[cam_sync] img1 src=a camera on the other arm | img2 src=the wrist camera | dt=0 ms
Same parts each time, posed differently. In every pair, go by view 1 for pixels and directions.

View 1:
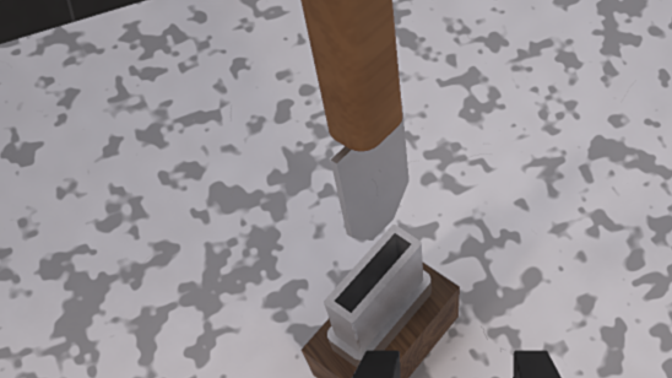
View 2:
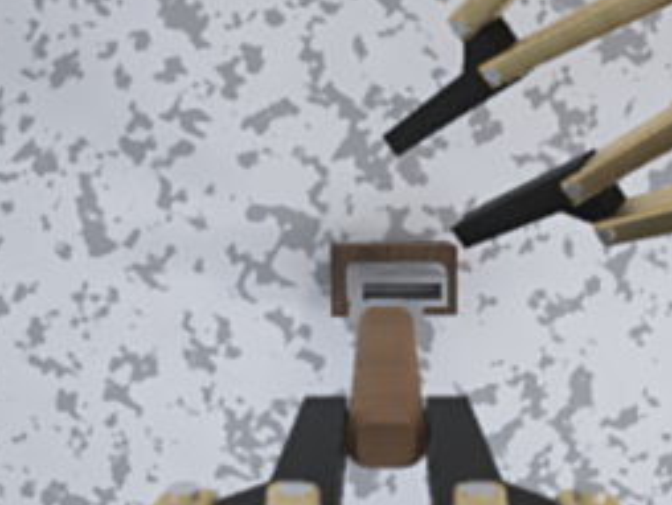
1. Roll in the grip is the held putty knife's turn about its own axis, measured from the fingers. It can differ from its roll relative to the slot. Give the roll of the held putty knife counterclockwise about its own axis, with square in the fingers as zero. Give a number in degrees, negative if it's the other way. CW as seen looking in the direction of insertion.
0
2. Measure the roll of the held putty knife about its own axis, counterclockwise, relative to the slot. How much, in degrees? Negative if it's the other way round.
0
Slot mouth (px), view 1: [373, 272]

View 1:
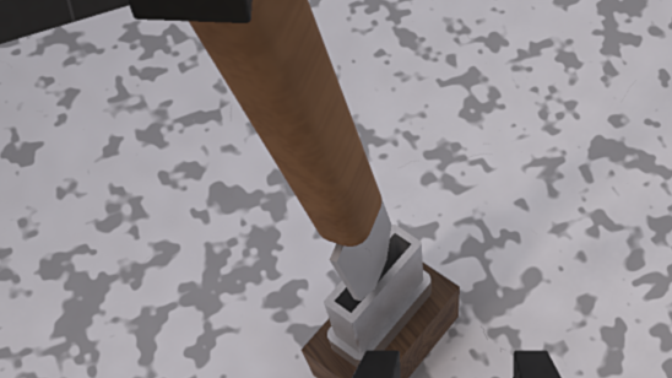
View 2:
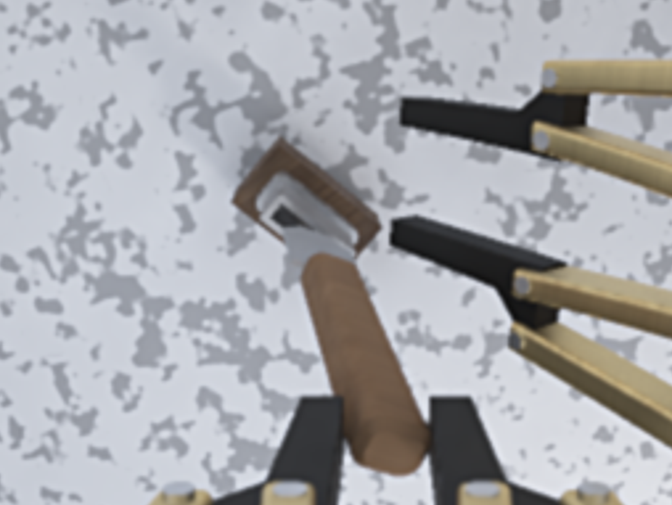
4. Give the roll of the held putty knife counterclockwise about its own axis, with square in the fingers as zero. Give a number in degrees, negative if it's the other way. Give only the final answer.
-25
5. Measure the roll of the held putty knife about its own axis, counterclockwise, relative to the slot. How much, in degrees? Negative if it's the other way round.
16
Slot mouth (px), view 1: [373, 272]

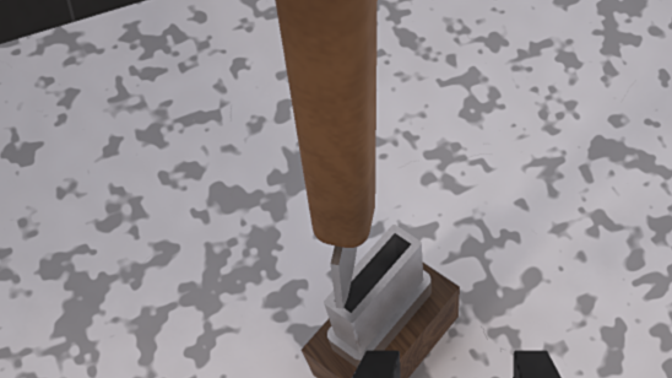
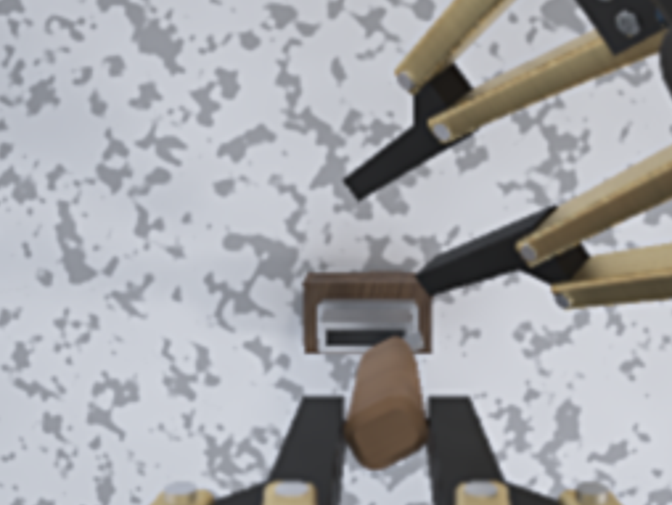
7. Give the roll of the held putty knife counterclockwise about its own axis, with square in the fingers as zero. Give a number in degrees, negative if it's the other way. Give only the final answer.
28
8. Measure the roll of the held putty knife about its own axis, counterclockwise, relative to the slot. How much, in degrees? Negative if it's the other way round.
28
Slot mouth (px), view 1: [373, 272]

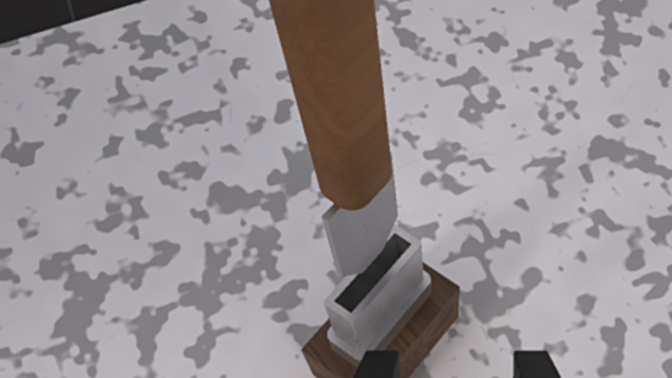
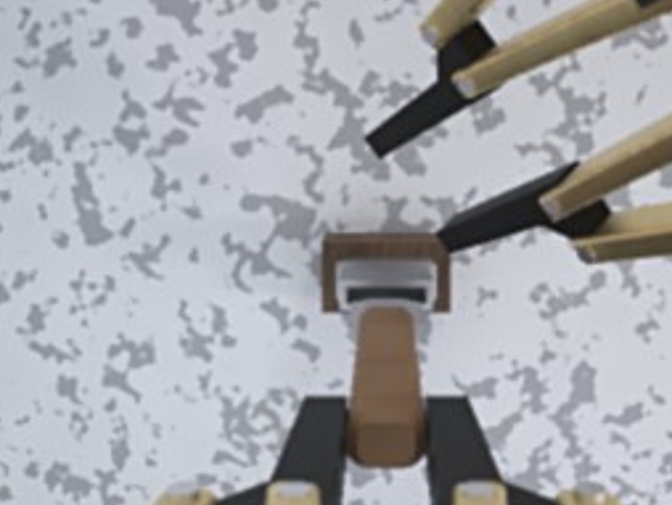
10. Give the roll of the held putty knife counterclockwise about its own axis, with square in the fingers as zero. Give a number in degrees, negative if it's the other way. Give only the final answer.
0
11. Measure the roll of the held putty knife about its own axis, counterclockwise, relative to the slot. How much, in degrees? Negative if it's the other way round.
0
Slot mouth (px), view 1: [373, 272]

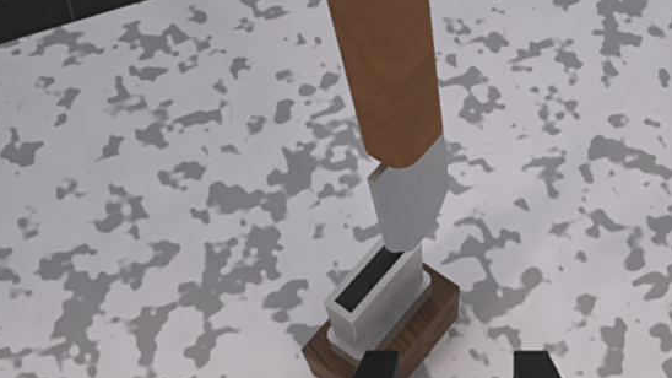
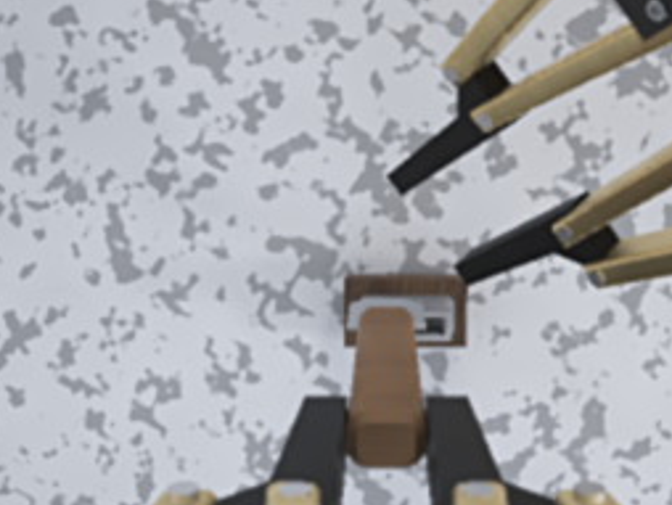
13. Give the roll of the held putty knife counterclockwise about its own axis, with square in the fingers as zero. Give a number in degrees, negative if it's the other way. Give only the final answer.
0
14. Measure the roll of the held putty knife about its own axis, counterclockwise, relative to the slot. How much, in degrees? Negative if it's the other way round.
0
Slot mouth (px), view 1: [373, 272]

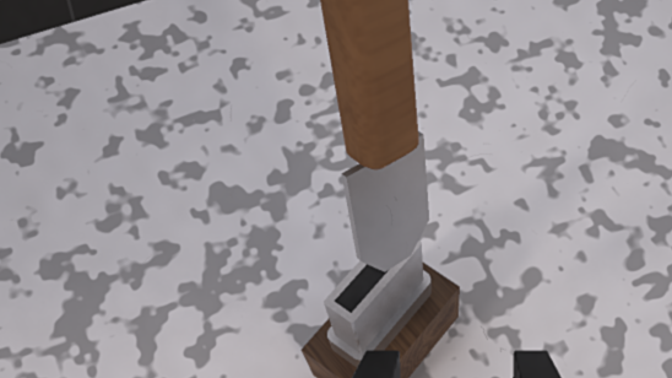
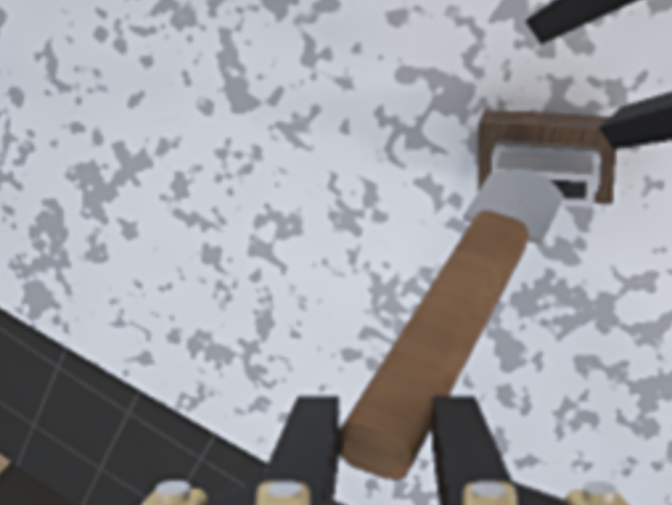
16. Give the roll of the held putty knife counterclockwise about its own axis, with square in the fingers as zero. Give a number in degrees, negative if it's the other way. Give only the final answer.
-7
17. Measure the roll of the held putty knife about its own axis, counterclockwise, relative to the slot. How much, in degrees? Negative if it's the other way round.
-11
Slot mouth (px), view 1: [373, 272]
